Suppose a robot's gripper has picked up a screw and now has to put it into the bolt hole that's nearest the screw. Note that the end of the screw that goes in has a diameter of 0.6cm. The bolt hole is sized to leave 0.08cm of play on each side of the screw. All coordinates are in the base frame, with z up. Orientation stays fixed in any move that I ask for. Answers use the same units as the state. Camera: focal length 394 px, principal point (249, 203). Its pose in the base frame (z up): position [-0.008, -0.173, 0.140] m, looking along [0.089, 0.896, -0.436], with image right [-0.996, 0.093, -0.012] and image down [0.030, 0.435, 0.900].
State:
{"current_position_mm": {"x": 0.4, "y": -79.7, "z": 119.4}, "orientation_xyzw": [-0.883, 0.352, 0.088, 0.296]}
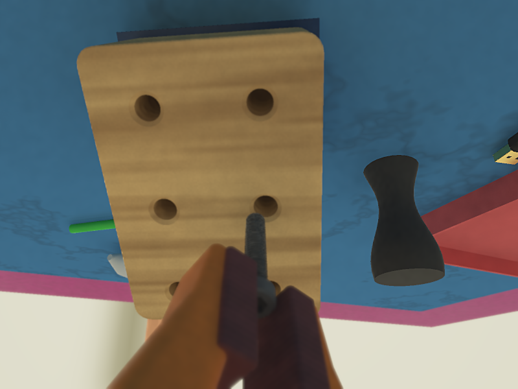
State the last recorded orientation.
[-0.883, 0.352, 0.088, 0.296]
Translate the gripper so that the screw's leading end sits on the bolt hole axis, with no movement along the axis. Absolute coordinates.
{"x": -2.8, "y": -81.9, "z": 117.6}
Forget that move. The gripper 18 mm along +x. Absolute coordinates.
{"x": 18.4, "y": -79.7, "z": 119.4}
